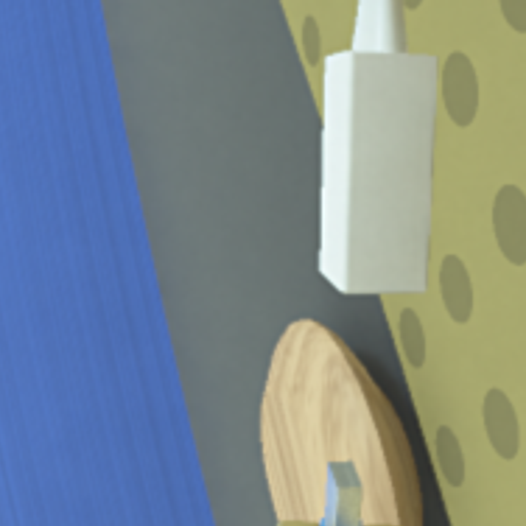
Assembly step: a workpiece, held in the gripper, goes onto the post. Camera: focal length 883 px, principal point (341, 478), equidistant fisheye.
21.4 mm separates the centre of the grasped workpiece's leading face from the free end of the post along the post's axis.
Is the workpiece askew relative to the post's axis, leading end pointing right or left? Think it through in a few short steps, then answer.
Leading end at (371, 282)
20 mm back along its center line: (378, 72)
If it were straight, that would be at (387, 73)
The difference has a component of 8.6 px left
At about 11.2 px/mm, that's 8.6 / 11.2 = 0.8 mm
Its tail end leans asin(0.8 / 20) = 2° that way, so its leading end points right
Answer: Right

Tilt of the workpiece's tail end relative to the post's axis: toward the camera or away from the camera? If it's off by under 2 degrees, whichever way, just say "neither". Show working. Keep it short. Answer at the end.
If it were straight, the workpiece would be seen about 71° from end-on
It's seen about 79° from end-on
Its tail end leans 79 - 71 = 8° away from the camera, so its leading end points toward the camera
Answer: Away

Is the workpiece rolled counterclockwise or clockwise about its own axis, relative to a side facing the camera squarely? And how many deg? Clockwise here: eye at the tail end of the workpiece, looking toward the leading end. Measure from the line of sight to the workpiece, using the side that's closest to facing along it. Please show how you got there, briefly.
Across its leading end, its midline runs from (330, 283) to (412, 282)
Square to the camera, that would run from (329, 281) to (413, 284)
So it's rolled about 15° counterclockwise
Answer: Counterclockwise, 15 degrees

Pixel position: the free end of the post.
(345, 474)

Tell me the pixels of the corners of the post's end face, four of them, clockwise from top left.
(327, 462), (352, 460), (363, 486), (337, 488)

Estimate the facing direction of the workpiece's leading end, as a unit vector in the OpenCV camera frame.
[-0.03, 0.91, 0.40]

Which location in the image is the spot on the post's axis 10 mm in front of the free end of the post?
(351, 389)

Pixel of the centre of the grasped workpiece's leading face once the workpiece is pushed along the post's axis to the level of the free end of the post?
(356, 473)
